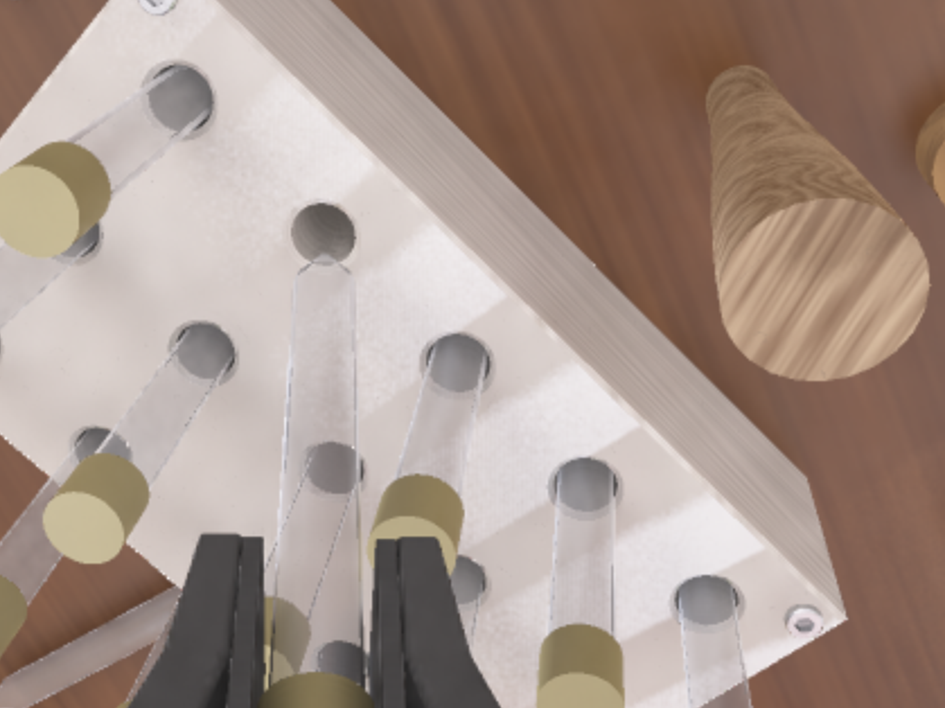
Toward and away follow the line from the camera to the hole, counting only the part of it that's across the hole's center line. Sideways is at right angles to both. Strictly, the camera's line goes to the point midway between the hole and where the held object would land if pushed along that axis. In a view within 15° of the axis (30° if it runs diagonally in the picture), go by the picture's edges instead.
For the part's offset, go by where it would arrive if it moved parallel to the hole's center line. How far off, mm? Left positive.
-2 mm
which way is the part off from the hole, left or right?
right
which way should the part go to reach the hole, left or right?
left
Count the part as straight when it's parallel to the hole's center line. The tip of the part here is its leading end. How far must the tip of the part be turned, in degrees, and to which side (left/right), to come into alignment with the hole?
13 degrees, right
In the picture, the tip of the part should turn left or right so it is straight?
right
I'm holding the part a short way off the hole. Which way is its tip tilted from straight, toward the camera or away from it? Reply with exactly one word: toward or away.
toward
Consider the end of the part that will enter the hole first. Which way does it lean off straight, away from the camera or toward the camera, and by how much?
Toward the camera, 2°
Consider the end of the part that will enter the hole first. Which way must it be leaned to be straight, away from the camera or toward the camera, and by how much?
Away from the camera, 2°
